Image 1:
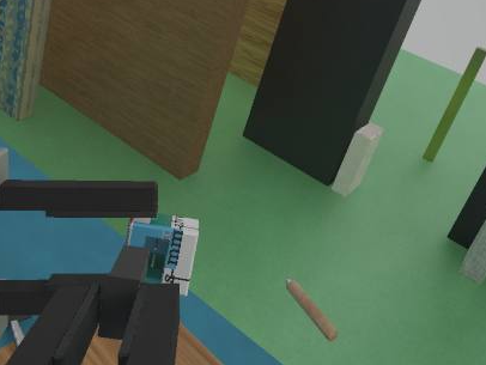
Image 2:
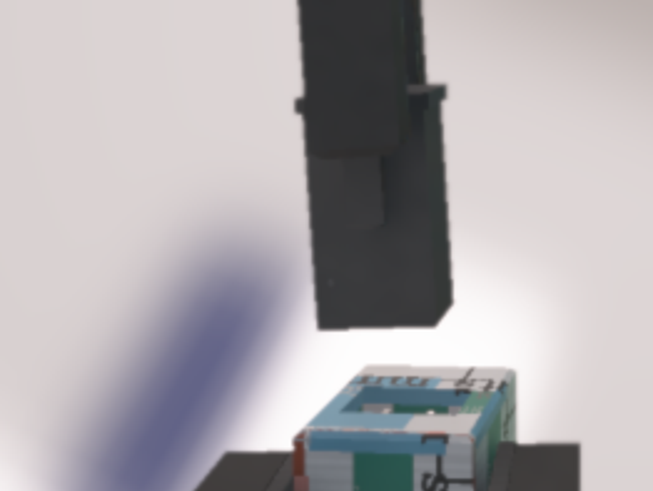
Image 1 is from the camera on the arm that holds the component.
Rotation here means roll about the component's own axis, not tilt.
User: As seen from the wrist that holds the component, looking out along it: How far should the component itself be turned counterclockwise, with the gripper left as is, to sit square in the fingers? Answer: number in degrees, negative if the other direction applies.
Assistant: 10
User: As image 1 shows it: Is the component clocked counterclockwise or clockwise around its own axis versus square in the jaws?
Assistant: Clockwise
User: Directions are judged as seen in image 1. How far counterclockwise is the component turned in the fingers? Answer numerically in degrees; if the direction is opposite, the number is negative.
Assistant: -10
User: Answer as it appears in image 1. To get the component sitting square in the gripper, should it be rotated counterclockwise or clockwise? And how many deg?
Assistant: Counterclockwise, 10 degrees
